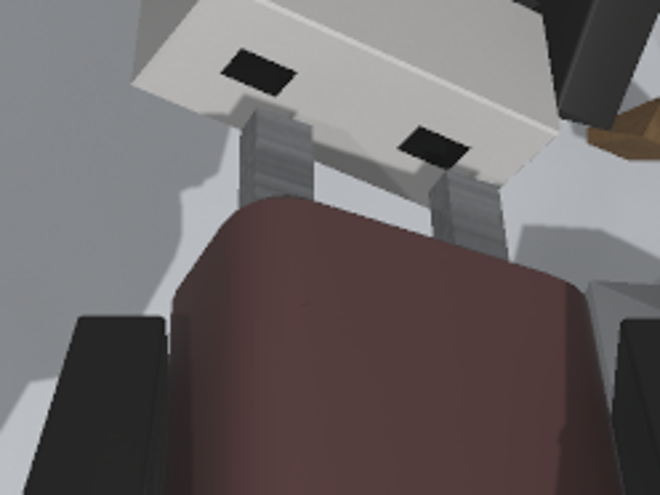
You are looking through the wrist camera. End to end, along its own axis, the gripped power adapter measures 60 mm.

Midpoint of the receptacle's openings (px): [348, 111]
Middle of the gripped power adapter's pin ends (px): [371, 155]
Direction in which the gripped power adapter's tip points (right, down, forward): [0.00, -0.61, 0.79]
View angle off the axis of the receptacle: 48°
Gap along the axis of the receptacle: 0.004 m
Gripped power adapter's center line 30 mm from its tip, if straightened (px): [380, 416]
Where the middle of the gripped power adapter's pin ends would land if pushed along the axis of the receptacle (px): [370, 127]
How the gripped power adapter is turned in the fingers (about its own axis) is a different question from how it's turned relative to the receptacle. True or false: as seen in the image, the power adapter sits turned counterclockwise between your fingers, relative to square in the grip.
False
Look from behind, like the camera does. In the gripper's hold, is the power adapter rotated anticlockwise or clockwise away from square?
It's rotated clockwise by 26 degrees.
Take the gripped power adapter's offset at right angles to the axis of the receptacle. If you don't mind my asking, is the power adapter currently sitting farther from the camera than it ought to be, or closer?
farther
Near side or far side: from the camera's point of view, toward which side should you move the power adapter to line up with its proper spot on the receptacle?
Near side
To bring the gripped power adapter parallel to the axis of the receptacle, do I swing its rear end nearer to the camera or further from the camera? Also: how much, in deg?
Further, 1°
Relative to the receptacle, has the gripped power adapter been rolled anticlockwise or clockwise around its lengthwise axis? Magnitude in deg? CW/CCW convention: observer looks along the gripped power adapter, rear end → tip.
Anticlockwise, 6°
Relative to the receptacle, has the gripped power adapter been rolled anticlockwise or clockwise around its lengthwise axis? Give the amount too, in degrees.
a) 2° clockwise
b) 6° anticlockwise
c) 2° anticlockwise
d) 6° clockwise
b
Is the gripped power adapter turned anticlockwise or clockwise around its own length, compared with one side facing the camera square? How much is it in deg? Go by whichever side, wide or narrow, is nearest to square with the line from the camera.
Clockwise, 30°
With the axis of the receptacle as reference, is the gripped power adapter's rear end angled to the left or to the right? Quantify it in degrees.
Right, 1°
